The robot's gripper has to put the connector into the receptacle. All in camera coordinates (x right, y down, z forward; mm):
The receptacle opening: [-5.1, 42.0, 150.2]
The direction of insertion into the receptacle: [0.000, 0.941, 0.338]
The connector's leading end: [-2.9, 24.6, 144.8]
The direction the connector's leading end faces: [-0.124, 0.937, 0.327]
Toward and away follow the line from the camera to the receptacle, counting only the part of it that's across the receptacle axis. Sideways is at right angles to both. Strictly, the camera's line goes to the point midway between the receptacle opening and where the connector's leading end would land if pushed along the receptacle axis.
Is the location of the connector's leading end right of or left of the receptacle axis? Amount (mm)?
2.3 mm right

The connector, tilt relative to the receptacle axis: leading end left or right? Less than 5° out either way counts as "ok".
left

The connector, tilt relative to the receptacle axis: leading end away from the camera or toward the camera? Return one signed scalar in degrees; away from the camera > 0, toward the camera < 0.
0

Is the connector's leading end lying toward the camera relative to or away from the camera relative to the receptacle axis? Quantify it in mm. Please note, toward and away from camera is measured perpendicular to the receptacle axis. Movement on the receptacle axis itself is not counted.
0.8 mm away
